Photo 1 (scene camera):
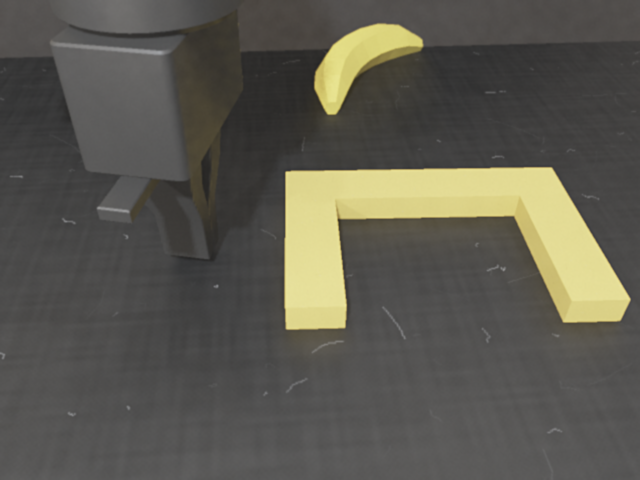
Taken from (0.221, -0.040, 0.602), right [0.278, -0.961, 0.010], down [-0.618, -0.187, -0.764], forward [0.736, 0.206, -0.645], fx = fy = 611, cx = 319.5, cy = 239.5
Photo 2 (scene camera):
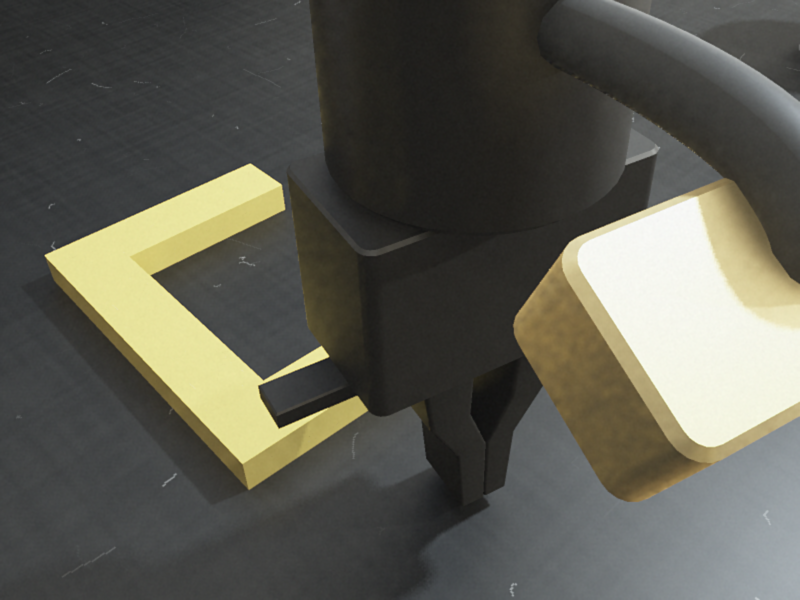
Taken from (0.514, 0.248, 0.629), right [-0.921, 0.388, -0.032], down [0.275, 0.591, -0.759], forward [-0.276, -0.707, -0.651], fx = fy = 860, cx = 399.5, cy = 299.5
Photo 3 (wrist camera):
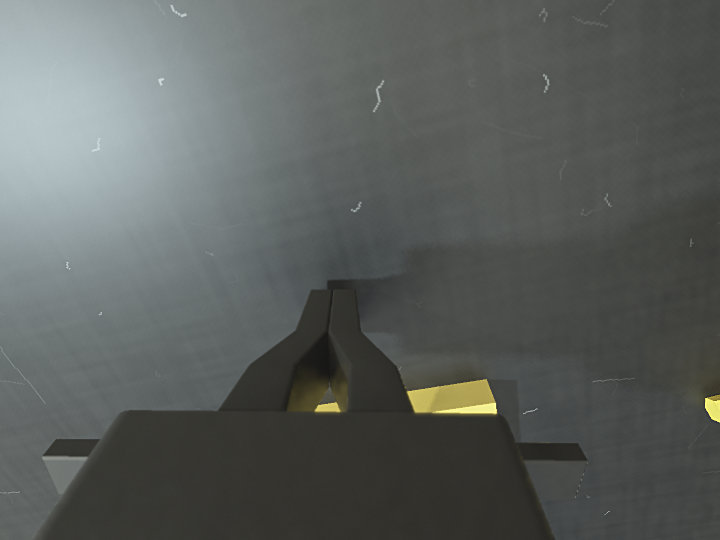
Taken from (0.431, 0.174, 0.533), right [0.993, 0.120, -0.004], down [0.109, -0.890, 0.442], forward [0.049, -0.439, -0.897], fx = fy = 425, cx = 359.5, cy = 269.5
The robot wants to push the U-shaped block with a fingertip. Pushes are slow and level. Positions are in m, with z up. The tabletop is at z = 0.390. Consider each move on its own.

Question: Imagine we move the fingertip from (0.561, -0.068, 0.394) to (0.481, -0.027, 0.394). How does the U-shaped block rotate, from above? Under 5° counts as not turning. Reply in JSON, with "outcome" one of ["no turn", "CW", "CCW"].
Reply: {"outcome": "CW"}

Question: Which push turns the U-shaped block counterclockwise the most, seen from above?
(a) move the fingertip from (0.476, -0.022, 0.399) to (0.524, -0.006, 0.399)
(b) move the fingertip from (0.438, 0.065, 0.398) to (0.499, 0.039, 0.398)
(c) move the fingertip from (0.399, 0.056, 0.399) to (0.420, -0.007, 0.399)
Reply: (c)

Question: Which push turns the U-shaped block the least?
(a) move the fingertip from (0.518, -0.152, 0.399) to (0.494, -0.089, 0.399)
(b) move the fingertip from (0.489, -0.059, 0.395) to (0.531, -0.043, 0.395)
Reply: (a)

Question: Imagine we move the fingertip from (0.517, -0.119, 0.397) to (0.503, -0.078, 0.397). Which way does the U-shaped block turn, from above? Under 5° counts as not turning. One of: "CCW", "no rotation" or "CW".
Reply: no rotation

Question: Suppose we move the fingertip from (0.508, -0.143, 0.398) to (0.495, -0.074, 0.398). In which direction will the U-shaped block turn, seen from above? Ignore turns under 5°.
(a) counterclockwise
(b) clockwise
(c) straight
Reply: c
